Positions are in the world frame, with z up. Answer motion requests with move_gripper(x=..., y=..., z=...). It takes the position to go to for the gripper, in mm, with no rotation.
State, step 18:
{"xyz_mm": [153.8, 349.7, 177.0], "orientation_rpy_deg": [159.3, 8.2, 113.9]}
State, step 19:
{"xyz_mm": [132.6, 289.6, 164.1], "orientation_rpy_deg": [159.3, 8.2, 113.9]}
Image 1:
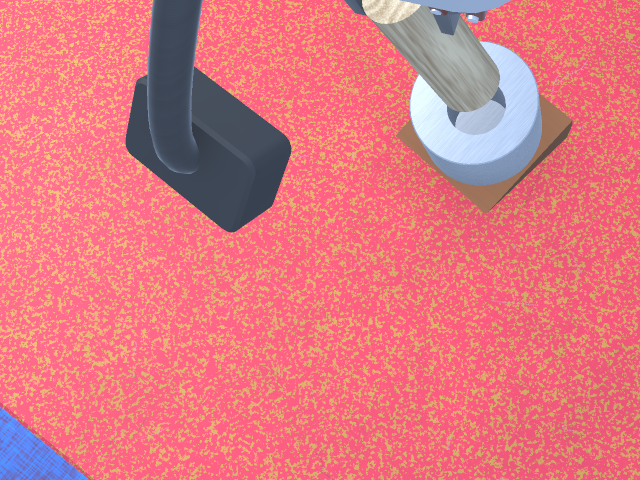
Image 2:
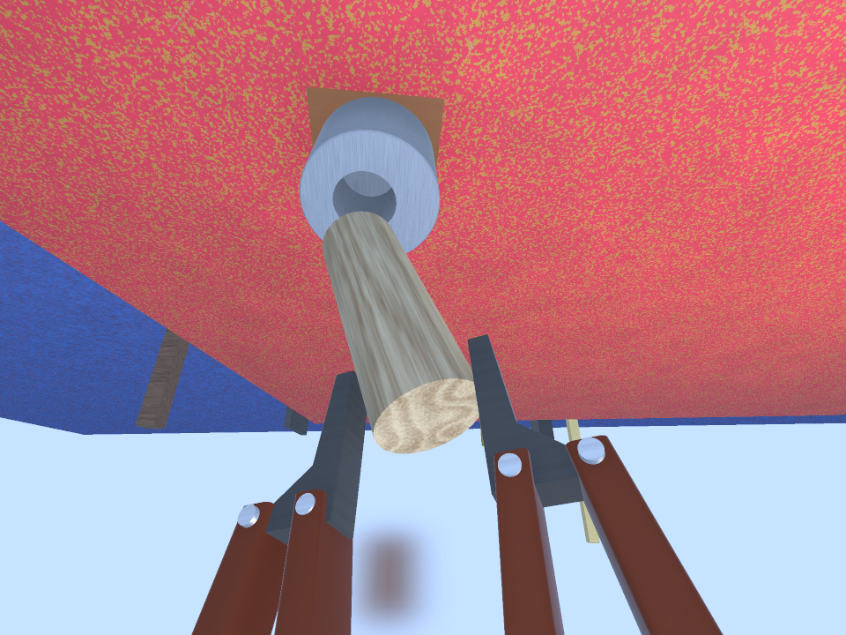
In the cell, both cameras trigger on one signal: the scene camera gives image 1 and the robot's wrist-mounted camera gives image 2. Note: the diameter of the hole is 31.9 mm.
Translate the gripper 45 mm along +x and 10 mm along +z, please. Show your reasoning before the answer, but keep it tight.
Now at [132.6, 289.6, 164.1]
Move by [45.0, 0.0, 10.0]
x: 132.6 + 45.0 = 177.6
y: 289.6 + 0.0 = 289.6
z: 164.1 + 10.0 = 174.1
Answer: move_gripper(x=177.6, y=289.6, z=174.1)
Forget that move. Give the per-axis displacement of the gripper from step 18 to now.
[-21.2, -60.1, -12.9]
